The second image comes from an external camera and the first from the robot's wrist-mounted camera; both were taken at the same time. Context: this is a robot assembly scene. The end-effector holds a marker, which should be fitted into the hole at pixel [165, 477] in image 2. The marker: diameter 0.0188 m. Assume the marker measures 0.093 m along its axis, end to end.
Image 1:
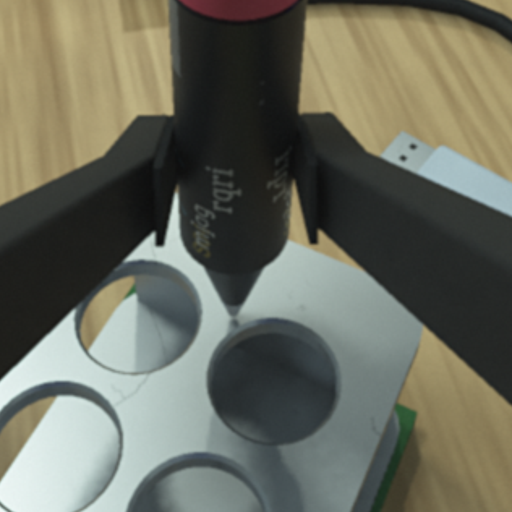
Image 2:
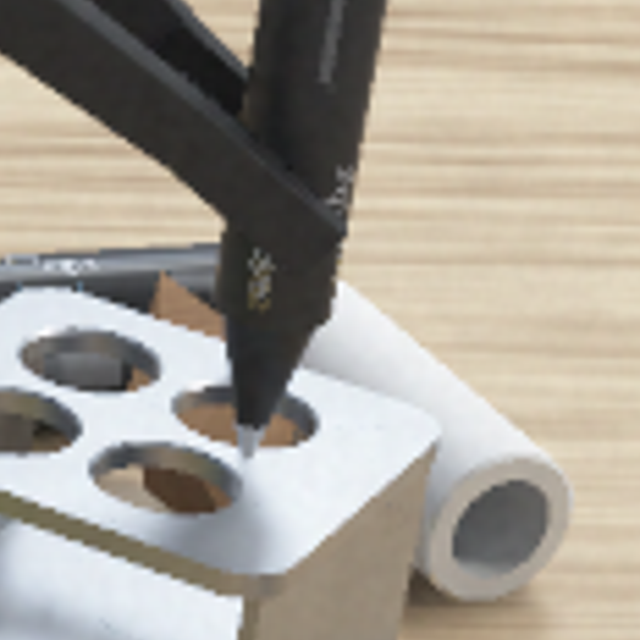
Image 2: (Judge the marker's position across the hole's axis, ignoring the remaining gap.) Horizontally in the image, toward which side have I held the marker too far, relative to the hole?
The right.
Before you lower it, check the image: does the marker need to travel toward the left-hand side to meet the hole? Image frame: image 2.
Yes
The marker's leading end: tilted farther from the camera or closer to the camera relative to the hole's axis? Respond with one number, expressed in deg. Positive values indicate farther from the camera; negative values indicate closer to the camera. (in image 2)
1.0
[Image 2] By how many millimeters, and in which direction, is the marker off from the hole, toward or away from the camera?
8 mm away from the camera
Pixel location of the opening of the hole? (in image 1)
(273, 378)
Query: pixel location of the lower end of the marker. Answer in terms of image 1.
(233, 312)
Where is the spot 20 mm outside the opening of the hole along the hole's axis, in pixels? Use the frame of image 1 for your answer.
(275, 320)
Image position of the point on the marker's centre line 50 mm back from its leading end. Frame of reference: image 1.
(235, 142)
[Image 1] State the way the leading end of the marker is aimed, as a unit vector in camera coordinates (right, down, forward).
[-0.01, 0.73, 0.68]
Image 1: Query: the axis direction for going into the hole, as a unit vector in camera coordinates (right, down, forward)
[0.01, 0.73, 0.68]
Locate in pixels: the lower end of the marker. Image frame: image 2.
(245, 458)
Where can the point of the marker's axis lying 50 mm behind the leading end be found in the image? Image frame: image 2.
(293, 175)
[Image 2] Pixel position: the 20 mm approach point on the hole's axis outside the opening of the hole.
(182, 364)
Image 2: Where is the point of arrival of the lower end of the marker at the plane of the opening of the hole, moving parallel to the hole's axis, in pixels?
(244, 465)
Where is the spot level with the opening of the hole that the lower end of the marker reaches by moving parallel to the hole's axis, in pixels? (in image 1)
(233, 316)
